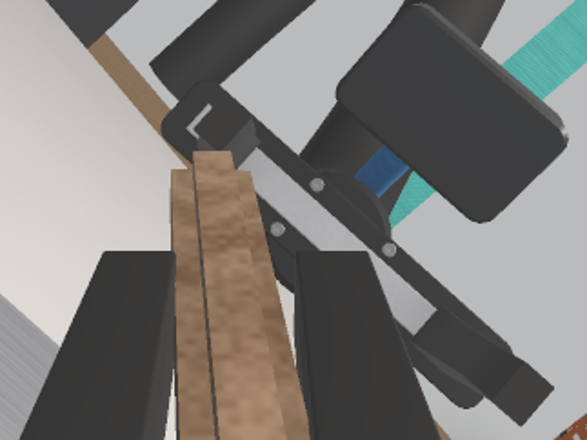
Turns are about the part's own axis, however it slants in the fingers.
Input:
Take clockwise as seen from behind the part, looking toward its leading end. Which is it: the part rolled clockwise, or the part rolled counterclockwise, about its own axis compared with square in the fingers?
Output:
Clockwise
